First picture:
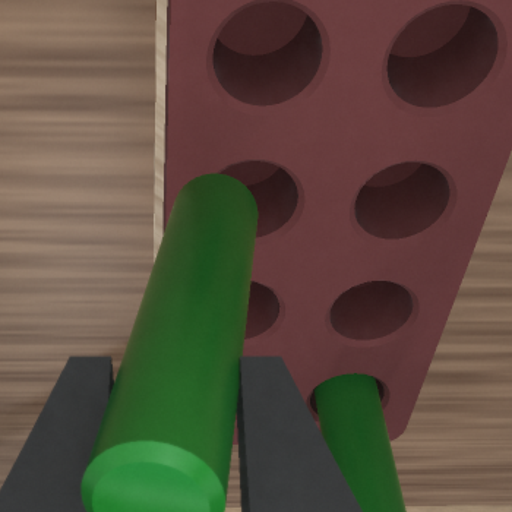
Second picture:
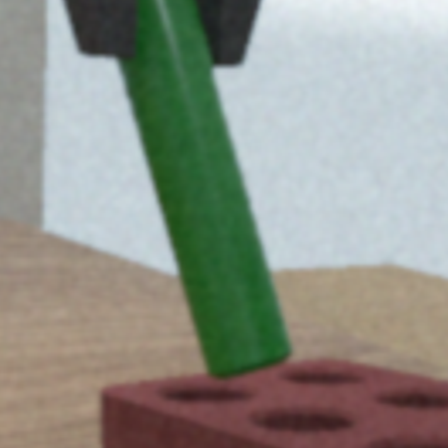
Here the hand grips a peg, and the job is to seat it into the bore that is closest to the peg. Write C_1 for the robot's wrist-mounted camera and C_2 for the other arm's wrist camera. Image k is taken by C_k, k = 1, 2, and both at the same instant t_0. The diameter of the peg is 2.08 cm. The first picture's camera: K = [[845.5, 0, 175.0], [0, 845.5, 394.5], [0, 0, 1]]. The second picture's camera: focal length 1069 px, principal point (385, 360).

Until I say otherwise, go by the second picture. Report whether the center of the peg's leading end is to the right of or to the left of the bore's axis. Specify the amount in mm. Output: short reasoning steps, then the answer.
Leading end at (253, 370), bore at (305, 418)
Gap along the axis ≈ 11.6 mm
Pushed straight in, it lands at (253, 419)
Its miss has a component of 52.2 px left
Scale that way ≈ 4.28 px/mm
Offset = 52.2 / 4.28 = 12.2 mm
So: Left, 12.2 mm
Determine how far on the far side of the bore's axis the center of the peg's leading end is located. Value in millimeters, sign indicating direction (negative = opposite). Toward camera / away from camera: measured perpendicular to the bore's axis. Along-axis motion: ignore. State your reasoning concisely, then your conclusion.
The second picture: leading end at (253, 370), bore at (305, 418)
The first picture: leading end at (215, 211), bore at (251, 205)
Let g be the gap along the axis, d the offset away from the second picture's camera, and s the offset to the right in the second picture
s ≈ -12.2 mm
In the second picture it looks 11.0 mm out along the axis: 0.98 g + 0.22 d + 0.01 s = 11.0
In the first picture it looks -8.8 mm across the axis (right is positive): 0.76 d + 0.65 s = -8.8
Solving: g = 11.6 mm, d = -1.1 mm
So: -1.1
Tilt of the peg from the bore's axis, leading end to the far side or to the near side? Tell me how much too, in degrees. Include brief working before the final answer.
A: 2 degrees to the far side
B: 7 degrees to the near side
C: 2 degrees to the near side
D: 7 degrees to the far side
If it were straight, the peg would be seen about 80° from end-on
It's seen about 87° from end-on
Its rear end leans 87 - 80 = 7° to the far side, so its leading end points to the near side
So: B
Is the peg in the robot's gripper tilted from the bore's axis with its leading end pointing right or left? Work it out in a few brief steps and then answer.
Leading end at (253, 370)
50 mm back along its center line: (192, 160)
If it were straight, that would be at (253, 150)
The difference has a component of 62.6 px left
At about 4.47 px/mm, that's 62.6 / 4.47 = 14.0 mm
Its rear end leans asin(14.0 / 50) = 16° that way, so its leading end points right
So: Right
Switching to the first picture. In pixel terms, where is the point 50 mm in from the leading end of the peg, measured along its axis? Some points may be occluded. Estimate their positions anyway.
(194, 309)
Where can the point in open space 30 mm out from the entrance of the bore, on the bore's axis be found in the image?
(261, 283)
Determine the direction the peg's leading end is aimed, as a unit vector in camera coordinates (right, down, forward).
[0.12, -0.56, 0.82]
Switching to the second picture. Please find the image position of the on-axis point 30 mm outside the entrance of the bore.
(306, 291)
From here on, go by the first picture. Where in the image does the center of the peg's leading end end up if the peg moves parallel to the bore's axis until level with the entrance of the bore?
(213, 183)
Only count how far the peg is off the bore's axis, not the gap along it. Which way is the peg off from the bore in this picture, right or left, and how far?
Left, 9.1 mm
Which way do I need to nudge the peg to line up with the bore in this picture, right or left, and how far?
Right, 9.1 mm
